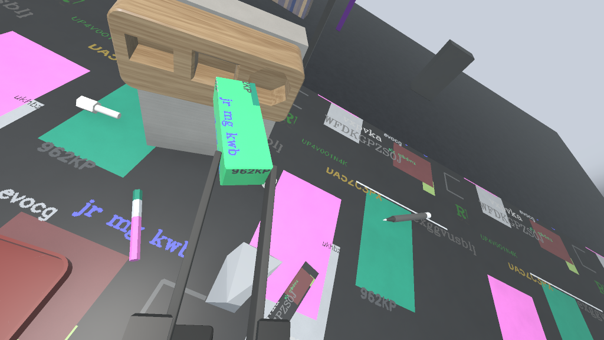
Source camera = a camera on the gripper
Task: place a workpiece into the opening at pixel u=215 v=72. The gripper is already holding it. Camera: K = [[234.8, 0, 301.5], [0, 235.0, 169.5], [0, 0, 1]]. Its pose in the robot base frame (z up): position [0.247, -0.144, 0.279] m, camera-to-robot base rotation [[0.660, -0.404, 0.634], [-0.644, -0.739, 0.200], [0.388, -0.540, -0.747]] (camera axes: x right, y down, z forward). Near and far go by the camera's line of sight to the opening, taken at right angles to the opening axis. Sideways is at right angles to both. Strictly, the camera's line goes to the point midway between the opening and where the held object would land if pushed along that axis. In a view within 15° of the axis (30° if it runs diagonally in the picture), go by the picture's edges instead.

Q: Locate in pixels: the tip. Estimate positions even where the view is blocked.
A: (233, 90)

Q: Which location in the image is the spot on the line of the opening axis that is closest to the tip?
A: (213, 81)

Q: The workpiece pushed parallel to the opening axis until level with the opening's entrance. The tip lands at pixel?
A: (234, 81)

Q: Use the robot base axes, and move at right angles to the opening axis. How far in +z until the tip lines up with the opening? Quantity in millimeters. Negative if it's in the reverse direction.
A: 2.9

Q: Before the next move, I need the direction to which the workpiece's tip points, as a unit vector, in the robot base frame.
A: [0.49, 0.87, 0.00]

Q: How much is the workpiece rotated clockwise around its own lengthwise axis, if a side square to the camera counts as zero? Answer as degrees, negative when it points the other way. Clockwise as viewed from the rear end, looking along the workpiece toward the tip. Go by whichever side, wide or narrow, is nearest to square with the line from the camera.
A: 15.9

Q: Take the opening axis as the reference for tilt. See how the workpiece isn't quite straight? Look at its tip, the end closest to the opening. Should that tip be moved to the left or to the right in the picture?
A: Right

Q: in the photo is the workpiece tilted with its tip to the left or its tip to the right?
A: left

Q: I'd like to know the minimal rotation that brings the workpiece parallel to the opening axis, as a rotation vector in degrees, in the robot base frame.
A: [0, 0, -10]

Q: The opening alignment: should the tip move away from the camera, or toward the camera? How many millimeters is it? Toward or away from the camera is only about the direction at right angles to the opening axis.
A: Toward, 3.1 mm
